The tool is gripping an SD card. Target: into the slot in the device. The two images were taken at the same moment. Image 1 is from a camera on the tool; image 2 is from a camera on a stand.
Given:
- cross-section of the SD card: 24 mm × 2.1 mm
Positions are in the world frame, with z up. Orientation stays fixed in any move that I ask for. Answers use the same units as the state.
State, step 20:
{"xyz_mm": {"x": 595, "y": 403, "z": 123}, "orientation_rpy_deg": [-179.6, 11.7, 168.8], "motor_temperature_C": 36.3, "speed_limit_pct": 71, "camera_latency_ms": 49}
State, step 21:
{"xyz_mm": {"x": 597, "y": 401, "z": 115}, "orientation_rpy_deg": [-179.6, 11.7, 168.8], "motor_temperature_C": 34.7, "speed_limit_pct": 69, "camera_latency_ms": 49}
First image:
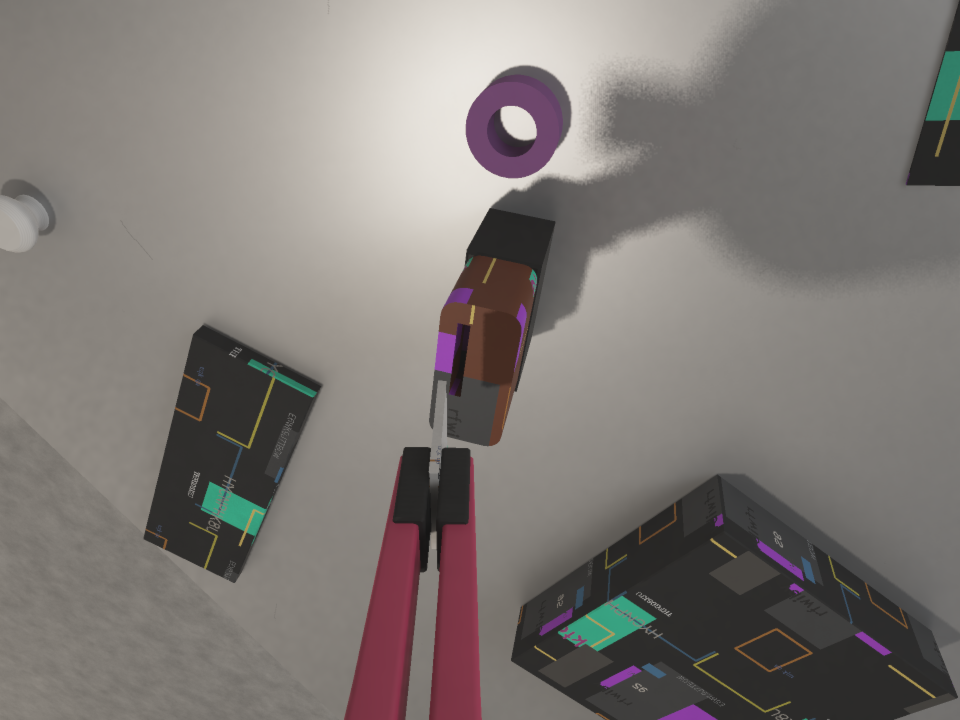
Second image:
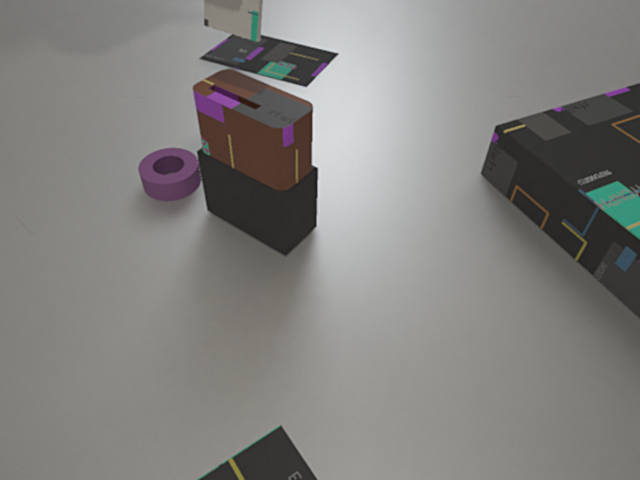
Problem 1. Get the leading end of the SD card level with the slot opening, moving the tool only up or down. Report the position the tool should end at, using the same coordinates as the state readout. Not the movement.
{"x": 597, "y": 401, "z": 90}
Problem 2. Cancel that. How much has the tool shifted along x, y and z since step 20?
{"x": 2, "y": -2, "z": -8}
